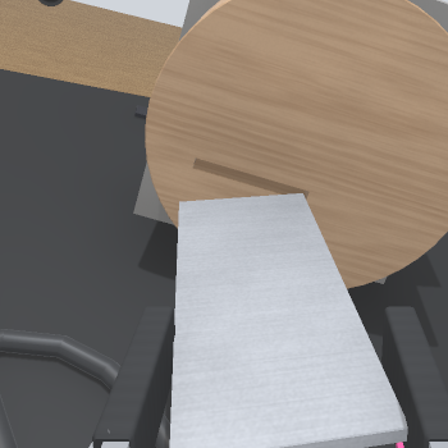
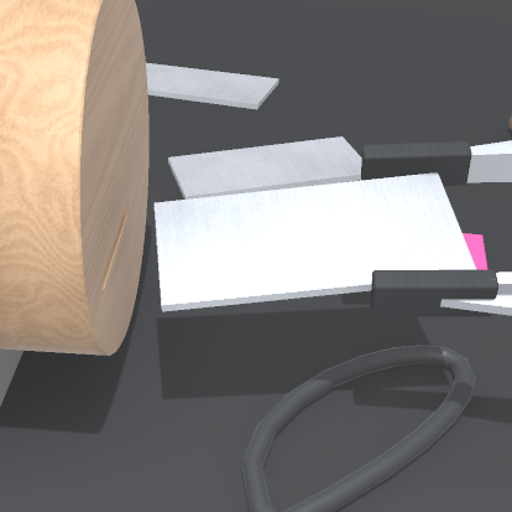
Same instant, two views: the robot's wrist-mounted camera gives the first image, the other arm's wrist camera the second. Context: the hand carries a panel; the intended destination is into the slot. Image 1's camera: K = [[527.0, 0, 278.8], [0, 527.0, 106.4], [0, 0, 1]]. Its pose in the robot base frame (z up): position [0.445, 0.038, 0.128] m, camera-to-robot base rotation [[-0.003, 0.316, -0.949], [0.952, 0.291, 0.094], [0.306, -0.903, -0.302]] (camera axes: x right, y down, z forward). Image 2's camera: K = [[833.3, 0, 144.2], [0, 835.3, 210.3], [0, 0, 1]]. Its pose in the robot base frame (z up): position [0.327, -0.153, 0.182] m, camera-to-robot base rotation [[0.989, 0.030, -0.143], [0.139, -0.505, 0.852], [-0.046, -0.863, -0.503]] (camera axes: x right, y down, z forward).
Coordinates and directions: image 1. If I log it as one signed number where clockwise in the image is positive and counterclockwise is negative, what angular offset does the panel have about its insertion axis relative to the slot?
-18°

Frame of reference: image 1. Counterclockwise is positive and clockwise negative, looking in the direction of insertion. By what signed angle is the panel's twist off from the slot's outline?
+18°
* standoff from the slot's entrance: 12.8 mm

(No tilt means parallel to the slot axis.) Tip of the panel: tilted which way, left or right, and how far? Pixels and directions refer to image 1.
10° to the left

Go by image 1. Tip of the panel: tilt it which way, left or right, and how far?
10° to the right
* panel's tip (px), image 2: [157, 254]

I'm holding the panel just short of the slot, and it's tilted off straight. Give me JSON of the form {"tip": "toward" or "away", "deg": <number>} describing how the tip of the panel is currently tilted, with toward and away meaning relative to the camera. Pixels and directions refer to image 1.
{"tip": "away", "deg": 3}
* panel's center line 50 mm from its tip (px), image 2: [327, 236]
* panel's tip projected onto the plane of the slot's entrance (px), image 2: [115, 252]
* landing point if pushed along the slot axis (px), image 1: [245, 183]
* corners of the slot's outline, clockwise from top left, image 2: [126, 205], [127, 216], [103, 289], [102, 277]
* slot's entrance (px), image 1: [251, 180]
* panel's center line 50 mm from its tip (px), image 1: [263, 302]
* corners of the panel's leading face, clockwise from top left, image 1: [179, 201], [302, 192], [302, 201], [179, 210]
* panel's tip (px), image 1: [242, 201]
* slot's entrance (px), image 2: [115, 244]
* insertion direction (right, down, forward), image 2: [-0.99, -0.03, 0.15]
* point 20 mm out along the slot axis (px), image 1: [247, 209]

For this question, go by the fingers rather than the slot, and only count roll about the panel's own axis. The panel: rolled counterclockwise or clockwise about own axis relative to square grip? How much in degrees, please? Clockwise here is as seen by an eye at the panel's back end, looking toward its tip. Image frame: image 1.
0°

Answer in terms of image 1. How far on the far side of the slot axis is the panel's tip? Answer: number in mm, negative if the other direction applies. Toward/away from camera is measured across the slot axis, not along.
1.5
